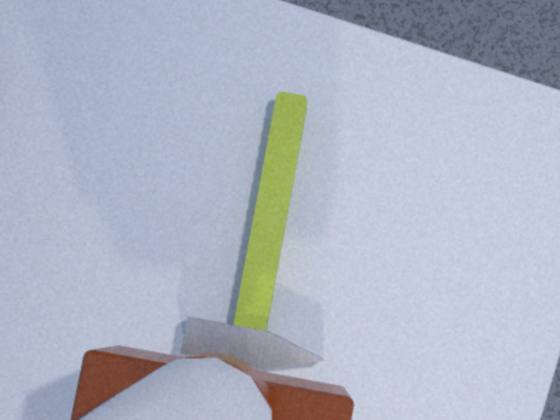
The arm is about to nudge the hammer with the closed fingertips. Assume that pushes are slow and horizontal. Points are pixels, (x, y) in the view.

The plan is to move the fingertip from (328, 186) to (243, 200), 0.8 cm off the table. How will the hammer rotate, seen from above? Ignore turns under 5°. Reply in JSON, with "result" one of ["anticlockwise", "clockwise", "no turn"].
{"result": "anticlockwise"}
